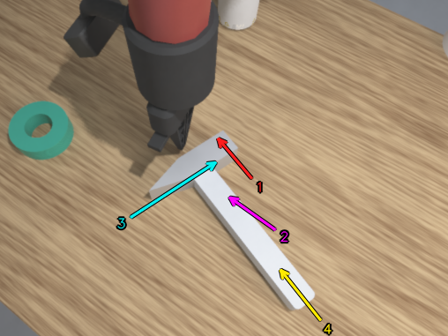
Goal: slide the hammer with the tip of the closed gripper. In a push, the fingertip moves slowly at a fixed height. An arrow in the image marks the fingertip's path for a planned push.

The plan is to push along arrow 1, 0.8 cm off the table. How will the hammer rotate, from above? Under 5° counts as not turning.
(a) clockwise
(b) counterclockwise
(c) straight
b
